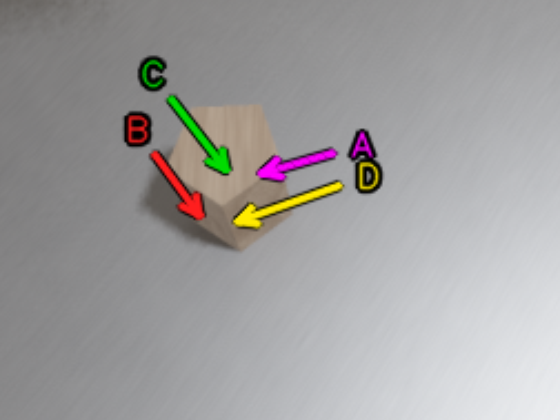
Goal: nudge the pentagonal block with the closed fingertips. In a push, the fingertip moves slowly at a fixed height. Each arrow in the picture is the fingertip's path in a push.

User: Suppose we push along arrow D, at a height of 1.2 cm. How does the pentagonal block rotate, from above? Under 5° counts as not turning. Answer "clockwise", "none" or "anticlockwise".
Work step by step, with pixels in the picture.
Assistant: The push goes from [338, 185] to [238, 221].
In the picture, it goes mostly left.
The center of mass is at [234, 176]. Projected to the push's height, it's at [238, 188].
The push's line passes below the center of mass.
Pushing left, below the center of mass, turns it clockwise.
Answer: clockwise
